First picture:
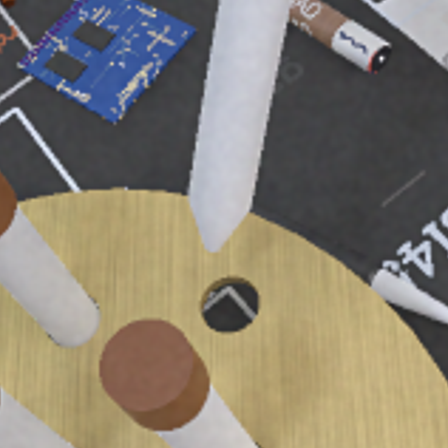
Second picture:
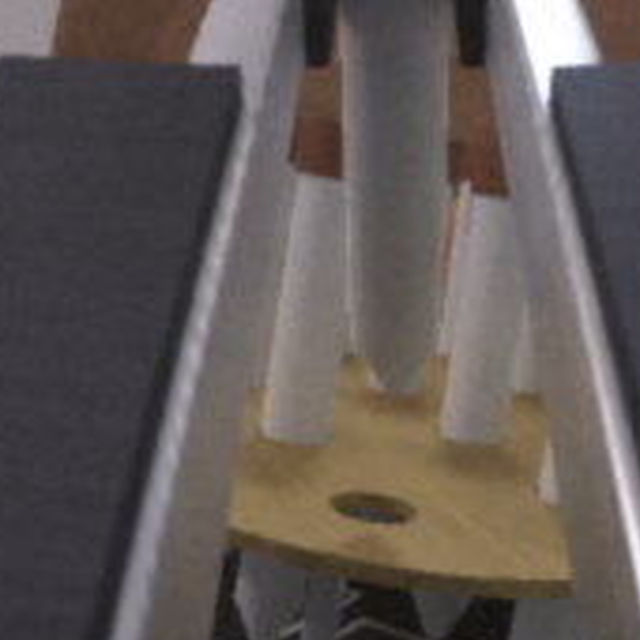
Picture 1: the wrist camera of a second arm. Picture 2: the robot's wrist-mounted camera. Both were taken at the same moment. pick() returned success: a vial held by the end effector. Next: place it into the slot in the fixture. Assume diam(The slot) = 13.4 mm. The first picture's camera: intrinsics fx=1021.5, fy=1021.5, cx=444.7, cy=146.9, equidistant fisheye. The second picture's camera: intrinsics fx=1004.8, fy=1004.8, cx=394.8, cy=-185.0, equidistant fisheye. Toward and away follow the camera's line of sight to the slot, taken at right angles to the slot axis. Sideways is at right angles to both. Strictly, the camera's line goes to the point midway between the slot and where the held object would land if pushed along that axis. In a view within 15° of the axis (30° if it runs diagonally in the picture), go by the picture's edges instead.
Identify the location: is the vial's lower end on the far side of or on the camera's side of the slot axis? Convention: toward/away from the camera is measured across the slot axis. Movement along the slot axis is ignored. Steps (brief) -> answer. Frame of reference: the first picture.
The first picture: tip at (212, 247), slot at (229, 304)
The second picture: tip at (395, 387), slot at (374, 507)
Let g be the gap along the axis, d the offset away from the first picture's camera, and s the offset to the right in the first picture
s ≈ 2.4 mm
In the first picture it looks 11.6 mm out along the axis: 0.46 g + 0.89 d - 0.01 s = 11.6
In the second picture it looks 18.4 mm out along the axis: 0.93 g - 0.22 d - 0.28 s = 18.4
Solving: g = 21.0 mm, d = 2.2 mm
Answer: Far side

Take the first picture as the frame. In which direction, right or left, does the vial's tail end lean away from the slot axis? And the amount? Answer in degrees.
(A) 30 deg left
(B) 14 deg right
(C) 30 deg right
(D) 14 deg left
C

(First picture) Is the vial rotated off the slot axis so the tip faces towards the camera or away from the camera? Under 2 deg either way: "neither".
Towards

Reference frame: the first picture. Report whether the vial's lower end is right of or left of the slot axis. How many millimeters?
Right, 2.4 mm
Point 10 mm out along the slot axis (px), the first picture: (218, 284)
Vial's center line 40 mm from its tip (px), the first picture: (243, 66)
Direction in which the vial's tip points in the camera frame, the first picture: [-0.25, 0.86, 0.45]
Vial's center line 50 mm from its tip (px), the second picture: (395, 98)
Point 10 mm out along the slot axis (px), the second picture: (383, 448)
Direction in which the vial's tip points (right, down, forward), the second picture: [0.00, 0.97, 0.25]
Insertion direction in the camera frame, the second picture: [-0.15, 0.94, -0.31]
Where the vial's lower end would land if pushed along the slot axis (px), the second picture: (374, 515)
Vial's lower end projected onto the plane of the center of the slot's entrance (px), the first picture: (235, 291)

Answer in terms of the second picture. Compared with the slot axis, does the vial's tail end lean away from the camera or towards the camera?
Towards
